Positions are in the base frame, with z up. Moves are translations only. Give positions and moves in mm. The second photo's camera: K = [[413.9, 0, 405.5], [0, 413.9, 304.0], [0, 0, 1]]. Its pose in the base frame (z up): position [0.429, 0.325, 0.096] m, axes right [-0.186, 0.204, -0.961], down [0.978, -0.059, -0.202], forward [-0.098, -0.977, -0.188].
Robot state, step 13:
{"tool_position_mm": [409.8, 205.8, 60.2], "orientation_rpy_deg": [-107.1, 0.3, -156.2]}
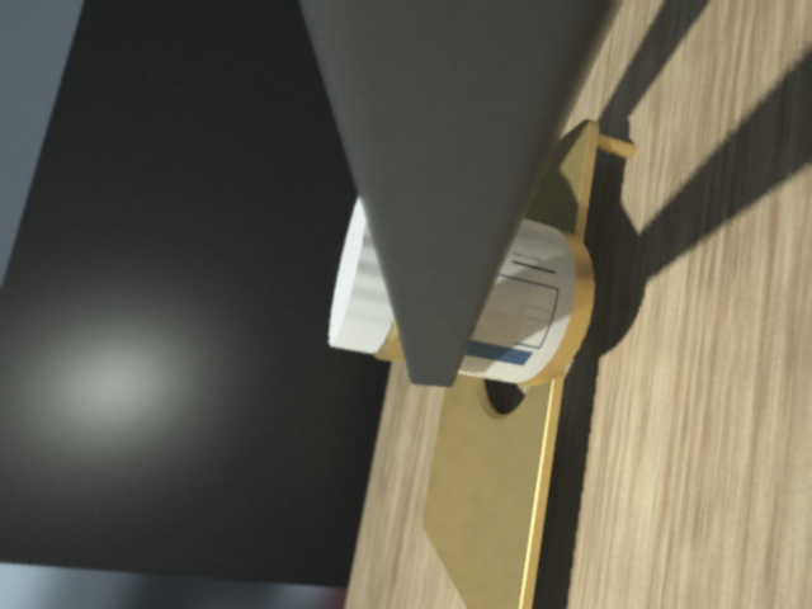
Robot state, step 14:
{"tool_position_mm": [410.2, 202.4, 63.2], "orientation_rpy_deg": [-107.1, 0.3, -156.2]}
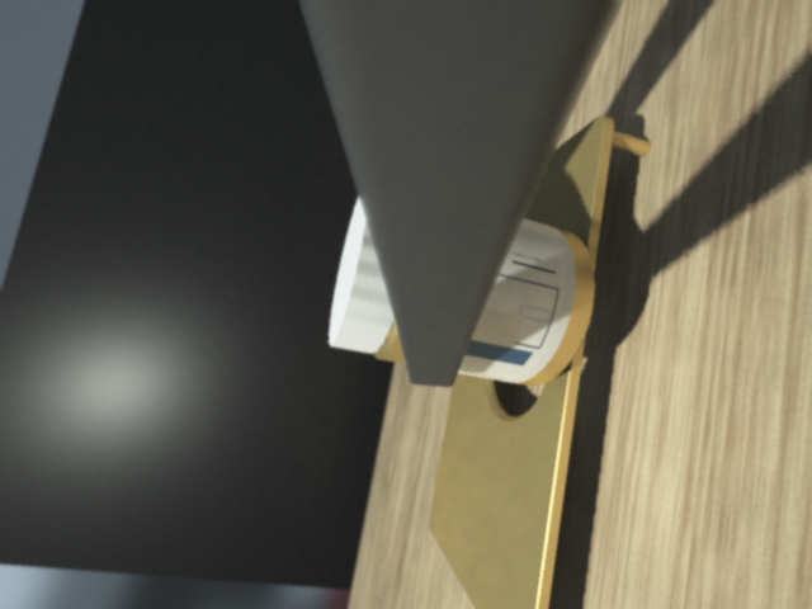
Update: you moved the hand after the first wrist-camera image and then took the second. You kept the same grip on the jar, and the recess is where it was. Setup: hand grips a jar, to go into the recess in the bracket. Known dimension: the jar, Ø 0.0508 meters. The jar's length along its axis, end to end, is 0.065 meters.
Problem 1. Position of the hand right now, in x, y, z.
[410.2, 202.4, 63.2]

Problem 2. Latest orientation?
[-107.1, 0.3, -156.2]

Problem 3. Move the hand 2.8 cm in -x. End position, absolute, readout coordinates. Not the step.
[382.2, 202.4, 63.2]
